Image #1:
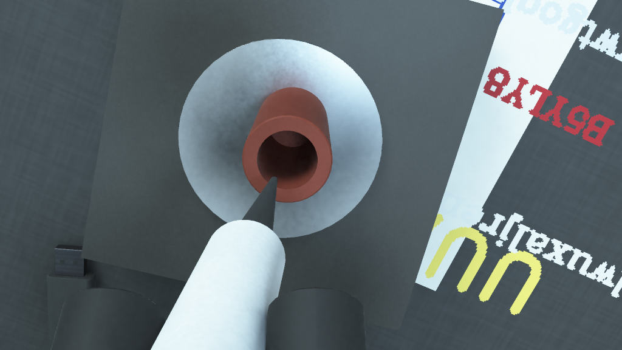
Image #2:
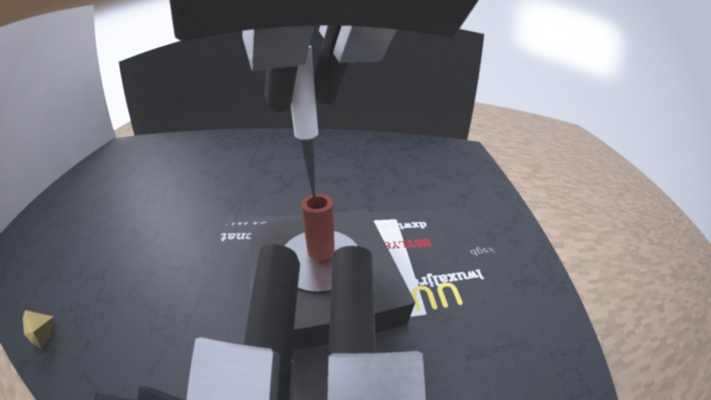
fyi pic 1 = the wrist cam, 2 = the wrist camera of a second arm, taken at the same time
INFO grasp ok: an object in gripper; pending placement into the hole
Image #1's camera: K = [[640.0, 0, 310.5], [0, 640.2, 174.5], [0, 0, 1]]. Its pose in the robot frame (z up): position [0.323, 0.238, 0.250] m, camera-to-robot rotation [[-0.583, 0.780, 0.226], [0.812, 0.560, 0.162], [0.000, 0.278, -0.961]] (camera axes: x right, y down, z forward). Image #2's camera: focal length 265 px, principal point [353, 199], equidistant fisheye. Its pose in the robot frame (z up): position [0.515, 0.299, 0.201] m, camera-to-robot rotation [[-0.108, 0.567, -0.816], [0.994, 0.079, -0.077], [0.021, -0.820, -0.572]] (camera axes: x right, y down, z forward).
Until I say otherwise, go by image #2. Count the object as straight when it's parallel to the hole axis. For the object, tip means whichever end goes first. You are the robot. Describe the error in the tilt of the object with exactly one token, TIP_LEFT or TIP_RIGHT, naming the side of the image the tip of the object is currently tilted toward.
TIP_RIGHT
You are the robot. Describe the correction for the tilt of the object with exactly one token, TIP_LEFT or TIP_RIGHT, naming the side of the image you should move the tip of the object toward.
TIP_LEFT
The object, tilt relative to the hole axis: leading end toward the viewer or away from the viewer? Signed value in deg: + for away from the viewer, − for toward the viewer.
1
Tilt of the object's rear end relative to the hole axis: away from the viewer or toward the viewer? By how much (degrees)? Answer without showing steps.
1° toward
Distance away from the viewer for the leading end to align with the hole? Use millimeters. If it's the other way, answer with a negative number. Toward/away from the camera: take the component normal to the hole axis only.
4.1
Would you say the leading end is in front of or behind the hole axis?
In front
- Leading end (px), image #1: [274, 179]
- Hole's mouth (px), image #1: [287, 160]
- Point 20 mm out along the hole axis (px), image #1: [284, 182]
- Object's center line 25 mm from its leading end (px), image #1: [261, 213]
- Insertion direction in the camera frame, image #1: [0.00, -0.28, 0.96]
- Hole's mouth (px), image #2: [317, 202]
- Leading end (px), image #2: [314, 198]
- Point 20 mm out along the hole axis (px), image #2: [315, 179]
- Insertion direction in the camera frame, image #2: [-0.02, 0.82, 0.57]
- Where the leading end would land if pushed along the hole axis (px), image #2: [314, 206]
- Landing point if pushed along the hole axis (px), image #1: [275, 172]
